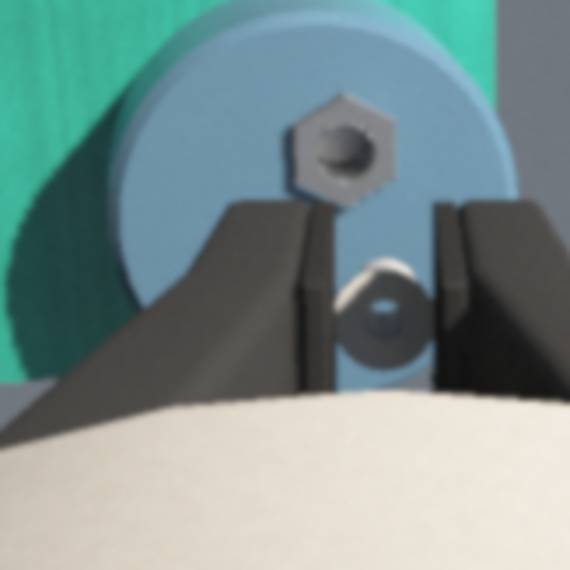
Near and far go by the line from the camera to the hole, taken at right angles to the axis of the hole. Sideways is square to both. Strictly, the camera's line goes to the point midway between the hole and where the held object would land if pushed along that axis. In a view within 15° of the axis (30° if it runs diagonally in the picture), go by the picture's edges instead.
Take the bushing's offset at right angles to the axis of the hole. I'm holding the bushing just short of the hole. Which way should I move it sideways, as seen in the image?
Right.
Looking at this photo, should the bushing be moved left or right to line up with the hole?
It should be moved right.
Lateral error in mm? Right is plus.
-2.8 mm
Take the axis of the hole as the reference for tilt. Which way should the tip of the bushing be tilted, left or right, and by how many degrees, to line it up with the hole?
Left, 3 degrees
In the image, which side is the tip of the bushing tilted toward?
Right
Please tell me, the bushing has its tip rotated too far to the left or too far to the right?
Too far to the right.
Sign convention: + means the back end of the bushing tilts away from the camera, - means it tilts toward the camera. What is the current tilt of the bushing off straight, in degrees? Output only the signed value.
-14
